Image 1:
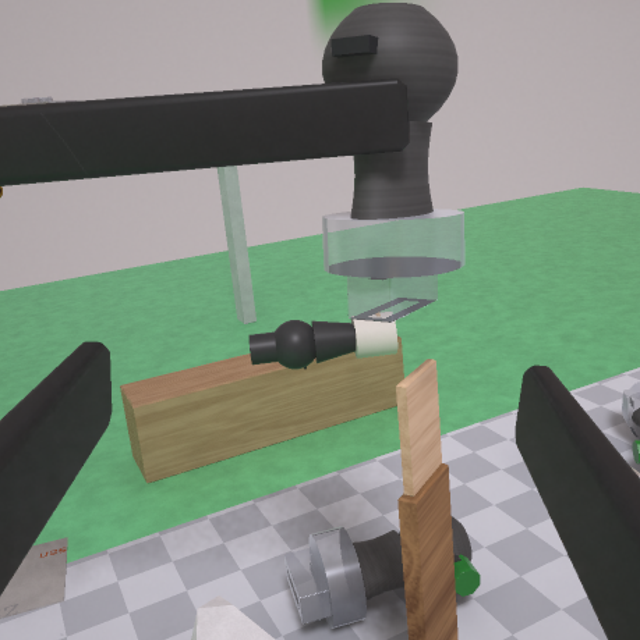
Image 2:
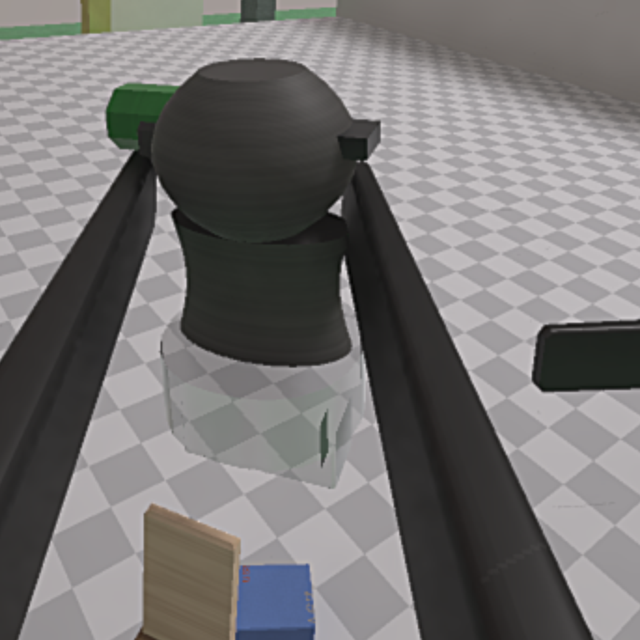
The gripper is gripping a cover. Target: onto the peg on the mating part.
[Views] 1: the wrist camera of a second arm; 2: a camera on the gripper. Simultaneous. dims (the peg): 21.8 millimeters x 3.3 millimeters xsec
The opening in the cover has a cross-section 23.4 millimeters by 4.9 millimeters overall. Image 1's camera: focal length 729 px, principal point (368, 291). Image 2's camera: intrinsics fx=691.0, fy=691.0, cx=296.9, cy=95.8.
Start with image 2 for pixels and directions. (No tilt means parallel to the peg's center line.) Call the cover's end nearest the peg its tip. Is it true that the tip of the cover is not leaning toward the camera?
No
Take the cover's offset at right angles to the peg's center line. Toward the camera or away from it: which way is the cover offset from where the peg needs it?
Toward
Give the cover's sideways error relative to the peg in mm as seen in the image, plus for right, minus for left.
+15.0 mm
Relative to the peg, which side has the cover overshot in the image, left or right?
Right
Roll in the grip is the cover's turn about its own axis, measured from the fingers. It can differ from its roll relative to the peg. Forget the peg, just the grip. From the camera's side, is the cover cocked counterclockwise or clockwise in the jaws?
clockwise
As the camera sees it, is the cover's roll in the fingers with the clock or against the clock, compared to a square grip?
with the clock
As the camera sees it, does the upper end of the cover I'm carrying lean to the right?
No
